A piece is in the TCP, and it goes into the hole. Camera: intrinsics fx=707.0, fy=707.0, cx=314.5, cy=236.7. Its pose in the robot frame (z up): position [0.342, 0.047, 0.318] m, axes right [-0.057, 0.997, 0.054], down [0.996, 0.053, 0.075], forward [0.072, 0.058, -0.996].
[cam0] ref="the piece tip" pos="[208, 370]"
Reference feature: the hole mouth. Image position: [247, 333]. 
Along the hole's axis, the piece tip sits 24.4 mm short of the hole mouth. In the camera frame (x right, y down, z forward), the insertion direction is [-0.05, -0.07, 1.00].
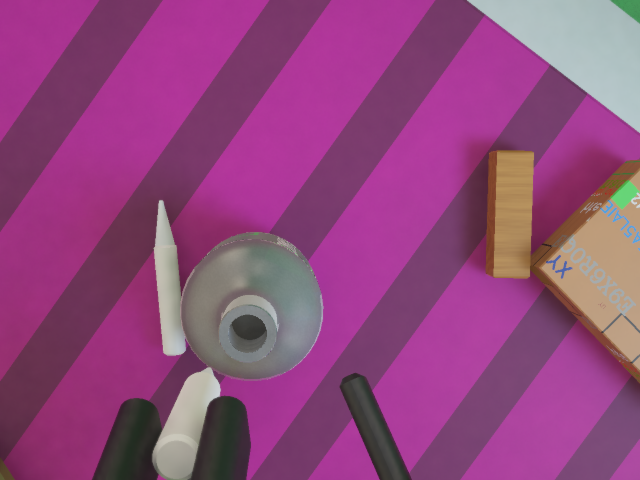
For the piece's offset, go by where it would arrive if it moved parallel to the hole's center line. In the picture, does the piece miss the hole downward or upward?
It misses downward in the picture.
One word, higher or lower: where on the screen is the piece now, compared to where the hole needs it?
lower
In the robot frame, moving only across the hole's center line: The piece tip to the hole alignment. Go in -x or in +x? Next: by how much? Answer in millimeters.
-x, 6.2 mm
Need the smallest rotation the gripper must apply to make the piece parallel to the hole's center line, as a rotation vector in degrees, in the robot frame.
[0, 0, 0]
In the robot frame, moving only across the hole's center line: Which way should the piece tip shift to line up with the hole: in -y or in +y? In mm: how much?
+y, 10.1 mm
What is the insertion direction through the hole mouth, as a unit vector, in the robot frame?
[0.00, 0.00, -1.00]
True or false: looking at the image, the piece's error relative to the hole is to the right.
False
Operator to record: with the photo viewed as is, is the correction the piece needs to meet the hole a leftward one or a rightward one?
Rightward
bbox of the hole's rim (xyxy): [228, 314, 266, 352]
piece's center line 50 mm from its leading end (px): [187, 428]
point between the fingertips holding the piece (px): [187, 422]
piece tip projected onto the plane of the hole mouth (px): [216, 350]
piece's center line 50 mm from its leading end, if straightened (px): [187, 428]
